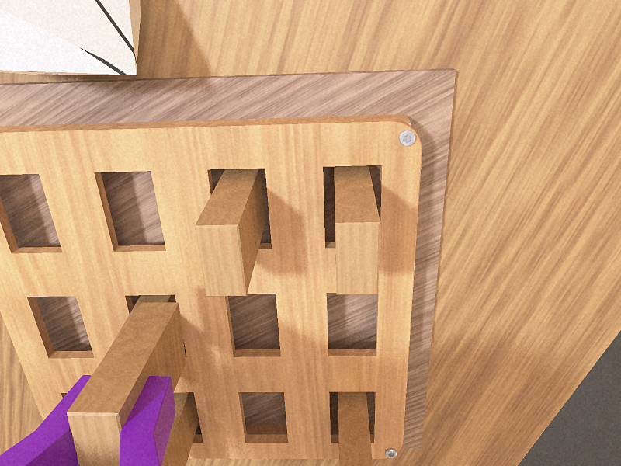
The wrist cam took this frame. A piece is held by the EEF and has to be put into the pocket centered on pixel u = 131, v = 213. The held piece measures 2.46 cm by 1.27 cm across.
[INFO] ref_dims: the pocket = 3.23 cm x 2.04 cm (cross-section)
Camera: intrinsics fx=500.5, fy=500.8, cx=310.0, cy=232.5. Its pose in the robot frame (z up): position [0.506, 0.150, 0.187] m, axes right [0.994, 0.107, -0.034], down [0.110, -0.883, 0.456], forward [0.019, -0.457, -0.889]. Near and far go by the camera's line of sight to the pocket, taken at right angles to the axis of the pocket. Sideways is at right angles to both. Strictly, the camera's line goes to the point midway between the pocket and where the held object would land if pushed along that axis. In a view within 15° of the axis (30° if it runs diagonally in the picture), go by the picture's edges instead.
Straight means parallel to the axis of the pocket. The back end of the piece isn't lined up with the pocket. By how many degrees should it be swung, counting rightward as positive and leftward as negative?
+3°

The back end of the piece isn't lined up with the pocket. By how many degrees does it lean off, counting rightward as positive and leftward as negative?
-3°

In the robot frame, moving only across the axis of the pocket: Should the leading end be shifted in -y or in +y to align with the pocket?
+y

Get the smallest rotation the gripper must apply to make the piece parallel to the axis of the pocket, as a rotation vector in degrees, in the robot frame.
[6, 0, 0]

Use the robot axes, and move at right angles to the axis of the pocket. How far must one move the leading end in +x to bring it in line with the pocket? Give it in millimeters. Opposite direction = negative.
-19.3

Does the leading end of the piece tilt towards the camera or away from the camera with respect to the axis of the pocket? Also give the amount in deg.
5° away

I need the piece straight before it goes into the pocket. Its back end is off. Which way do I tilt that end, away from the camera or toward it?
Away from the camera.

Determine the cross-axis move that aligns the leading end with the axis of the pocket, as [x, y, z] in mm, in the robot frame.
[-19.3, 31.6, 0.0]

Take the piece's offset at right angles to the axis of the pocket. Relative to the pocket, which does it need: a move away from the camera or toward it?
toward

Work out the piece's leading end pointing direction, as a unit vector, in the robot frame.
[0.00, -0.10, -1.00]

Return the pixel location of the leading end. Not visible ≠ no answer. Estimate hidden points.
(164, 332)

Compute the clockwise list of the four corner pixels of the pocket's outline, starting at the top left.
(94, 172), (150, 170), (166, 250), (113, 251)

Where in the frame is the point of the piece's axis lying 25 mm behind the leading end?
(140, 378)

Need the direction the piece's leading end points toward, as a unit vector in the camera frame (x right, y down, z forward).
[0.03, -0.37, 0.93]

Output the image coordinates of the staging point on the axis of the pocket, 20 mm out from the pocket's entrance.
(110, 238)

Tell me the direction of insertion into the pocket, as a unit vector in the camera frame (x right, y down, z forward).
[0.03, -0.46, 0.89]

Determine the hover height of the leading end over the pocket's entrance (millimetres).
26.9

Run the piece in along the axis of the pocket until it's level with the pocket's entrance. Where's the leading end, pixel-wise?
(184, 289)
